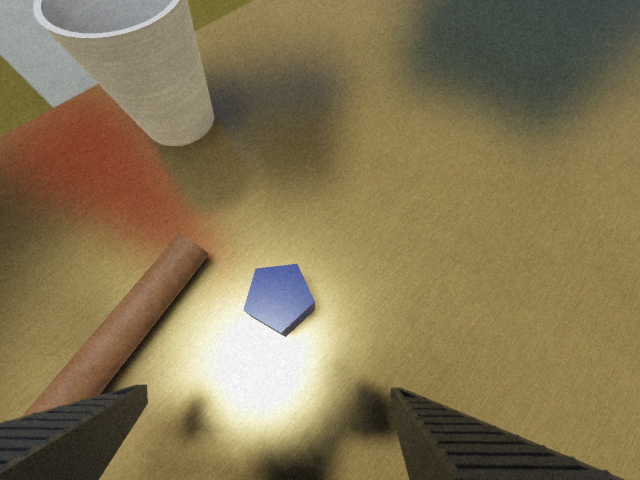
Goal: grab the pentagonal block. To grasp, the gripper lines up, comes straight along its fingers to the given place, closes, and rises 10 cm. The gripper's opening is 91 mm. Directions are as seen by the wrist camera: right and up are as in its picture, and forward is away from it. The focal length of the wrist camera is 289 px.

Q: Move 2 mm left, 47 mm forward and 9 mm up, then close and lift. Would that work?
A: No.

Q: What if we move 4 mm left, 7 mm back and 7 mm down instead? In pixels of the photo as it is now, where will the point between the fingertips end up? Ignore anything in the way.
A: (253, 425)

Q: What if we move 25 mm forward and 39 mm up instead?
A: (278, 281)

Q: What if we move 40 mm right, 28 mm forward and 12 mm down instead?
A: (364, 387)
